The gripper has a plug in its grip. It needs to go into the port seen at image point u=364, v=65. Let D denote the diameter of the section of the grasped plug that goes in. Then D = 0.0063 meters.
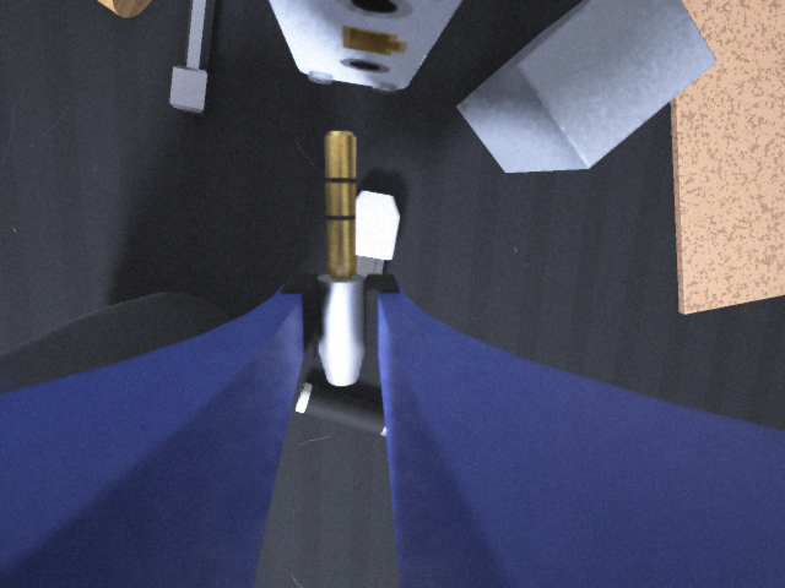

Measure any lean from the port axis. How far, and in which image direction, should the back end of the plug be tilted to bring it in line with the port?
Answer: 7° to the left
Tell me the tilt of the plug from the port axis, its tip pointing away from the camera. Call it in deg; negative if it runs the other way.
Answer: -1
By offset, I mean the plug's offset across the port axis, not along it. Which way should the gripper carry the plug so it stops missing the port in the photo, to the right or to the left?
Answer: It should carry it to the right.
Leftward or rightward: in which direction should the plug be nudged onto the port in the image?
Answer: Rightward
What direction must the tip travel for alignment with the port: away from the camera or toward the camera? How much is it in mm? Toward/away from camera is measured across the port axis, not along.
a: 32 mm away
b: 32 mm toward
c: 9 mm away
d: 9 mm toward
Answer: c
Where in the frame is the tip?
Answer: [340, 131]
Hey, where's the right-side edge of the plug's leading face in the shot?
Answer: [351, 132]
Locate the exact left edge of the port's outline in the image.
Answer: [349, 63]
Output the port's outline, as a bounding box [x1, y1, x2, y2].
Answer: [349, 61, 379, 69]
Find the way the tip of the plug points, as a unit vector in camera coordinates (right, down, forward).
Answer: [0.01, -0.97, -0.24]
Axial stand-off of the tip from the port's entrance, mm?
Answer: 15 mm
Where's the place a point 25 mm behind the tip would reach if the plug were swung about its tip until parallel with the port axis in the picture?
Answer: [326, 254]
